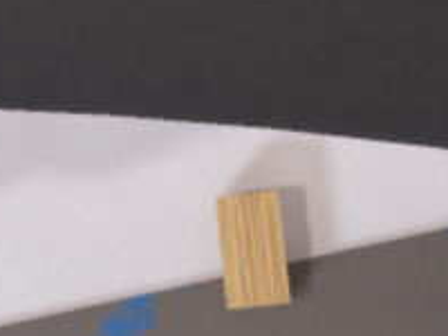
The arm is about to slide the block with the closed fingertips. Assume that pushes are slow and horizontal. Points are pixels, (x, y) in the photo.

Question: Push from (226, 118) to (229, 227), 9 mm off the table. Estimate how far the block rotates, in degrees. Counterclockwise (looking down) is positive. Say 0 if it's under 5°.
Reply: 28
